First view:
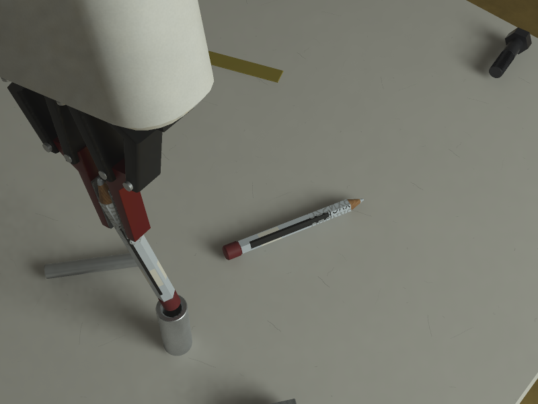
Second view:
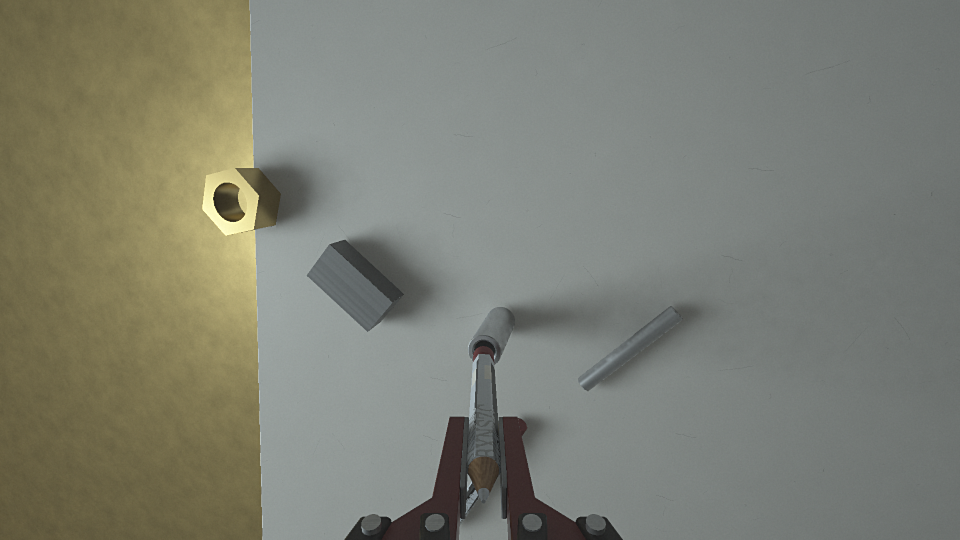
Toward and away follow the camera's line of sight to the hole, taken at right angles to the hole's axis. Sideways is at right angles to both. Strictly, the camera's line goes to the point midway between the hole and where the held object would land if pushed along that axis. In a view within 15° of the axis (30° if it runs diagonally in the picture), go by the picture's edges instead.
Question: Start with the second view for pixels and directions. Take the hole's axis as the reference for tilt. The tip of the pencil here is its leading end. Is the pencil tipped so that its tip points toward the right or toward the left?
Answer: Its tip points toward the left.
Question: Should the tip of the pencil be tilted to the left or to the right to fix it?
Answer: The tip should be tilted to the right.
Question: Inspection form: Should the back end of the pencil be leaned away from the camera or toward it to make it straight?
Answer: The back end should be leaned 10.1° away from the camera.
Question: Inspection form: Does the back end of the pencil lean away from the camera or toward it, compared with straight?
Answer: The back end leans 10.1° toward the camera.
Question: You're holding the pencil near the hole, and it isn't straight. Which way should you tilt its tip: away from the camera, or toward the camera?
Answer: toward
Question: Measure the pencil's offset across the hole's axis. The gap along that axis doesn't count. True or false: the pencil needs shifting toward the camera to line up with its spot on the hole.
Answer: True
